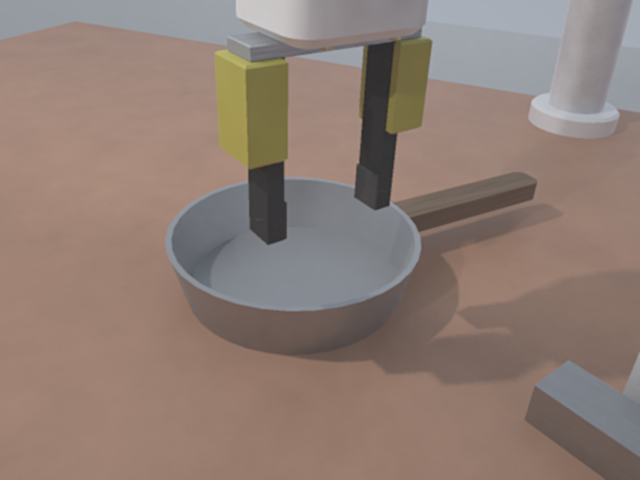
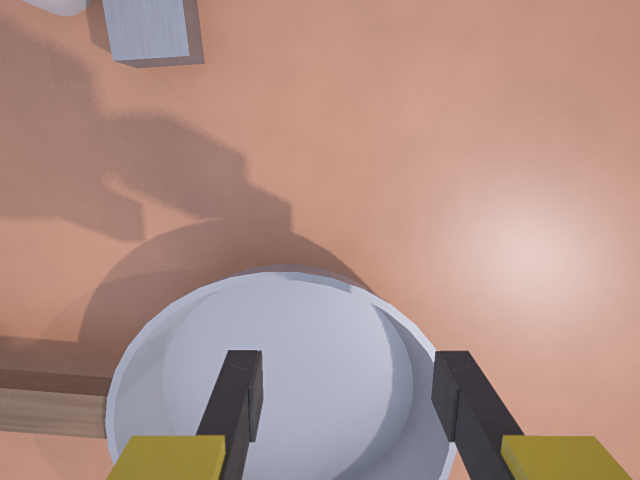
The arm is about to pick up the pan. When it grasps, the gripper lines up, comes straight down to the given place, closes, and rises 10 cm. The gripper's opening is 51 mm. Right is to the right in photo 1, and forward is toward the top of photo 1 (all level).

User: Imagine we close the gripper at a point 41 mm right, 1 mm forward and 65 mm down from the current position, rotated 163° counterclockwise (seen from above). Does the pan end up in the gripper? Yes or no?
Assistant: No
